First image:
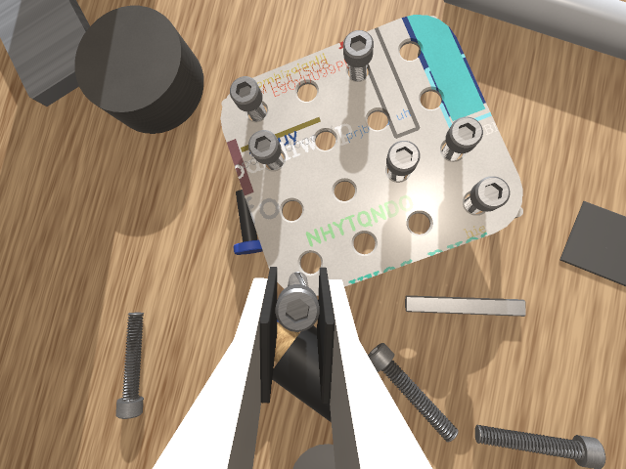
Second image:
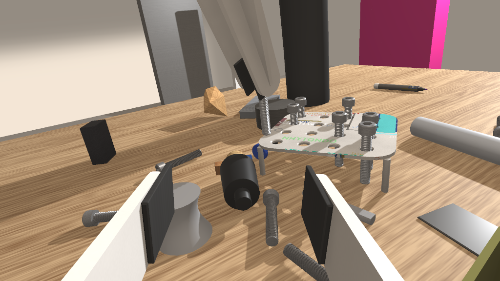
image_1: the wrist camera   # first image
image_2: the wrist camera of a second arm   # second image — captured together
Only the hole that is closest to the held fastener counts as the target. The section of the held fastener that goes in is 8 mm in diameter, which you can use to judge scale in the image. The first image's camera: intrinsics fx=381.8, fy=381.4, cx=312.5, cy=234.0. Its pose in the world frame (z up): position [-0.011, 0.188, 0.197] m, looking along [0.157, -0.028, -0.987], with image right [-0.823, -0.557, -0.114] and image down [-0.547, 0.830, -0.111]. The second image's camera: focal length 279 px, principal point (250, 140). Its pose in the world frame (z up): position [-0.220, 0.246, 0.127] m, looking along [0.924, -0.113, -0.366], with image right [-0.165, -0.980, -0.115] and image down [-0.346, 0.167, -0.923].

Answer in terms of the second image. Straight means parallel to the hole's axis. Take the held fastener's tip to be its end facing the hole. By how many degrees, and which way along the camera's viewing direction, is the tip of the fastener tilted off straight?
12° away from the camera
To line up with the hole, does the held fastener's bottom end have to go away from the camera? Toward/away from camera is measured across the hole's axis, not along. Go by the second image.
Yes
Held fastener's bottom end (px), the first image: (298, 280)
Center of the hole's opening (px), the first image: (310, 263)
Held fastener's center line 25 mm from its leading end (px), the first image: (297, 292)
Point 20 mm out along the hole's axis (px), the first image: (304, 261)
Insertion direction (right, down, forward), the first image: [0.11, 0.11, 0.99]
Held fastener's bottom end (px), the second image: (266, 133)
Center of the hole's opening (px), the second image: (276, 141)
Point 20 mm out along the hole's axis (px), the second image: (274, 120)
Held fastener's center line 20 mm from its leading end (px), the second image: (264, 113)
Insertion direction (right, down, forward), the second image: [0.11, 0.92, 0.37]
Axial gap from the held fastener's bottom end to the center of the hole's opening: 10.0 mm
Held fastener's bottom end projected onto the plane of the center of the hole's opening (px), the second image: (267, 143)
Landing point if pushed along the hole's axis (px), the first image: (301, 280)
